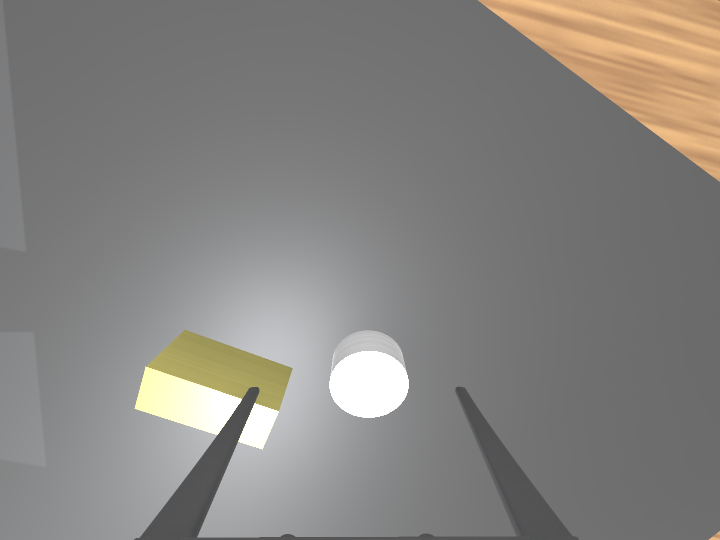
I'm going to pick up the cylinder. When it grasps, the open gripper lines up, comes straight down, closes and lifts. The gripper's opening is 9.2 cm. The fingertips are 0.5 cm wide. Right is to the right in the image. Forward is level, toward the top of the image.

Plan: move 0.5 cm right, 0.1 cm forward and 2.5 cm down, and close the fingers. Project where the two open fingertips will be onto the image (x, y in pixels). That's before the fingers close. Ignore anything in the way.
[282, 357] and [451, 357]

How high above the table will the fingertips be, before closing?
0.7 cm

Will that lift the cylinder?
Yes
